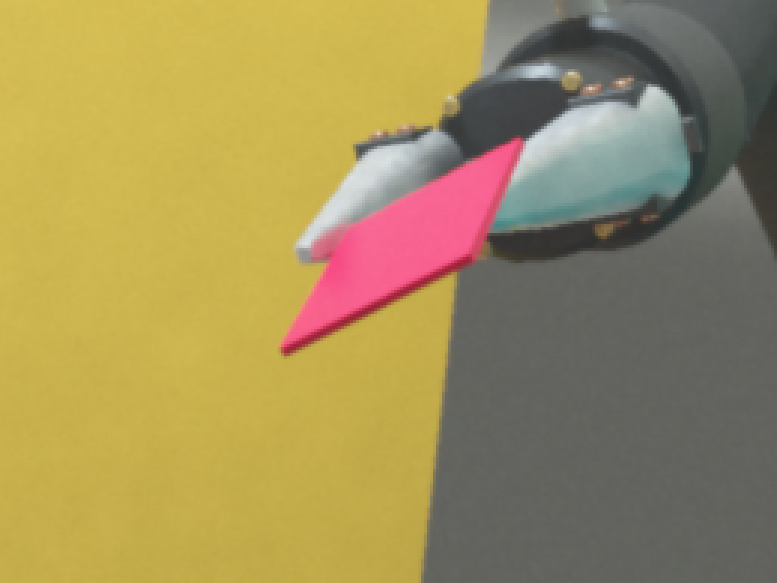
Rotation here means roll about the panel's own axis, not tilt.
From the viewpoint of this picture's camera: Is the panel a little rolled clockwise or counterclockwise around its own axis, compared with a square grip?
counterclockwise
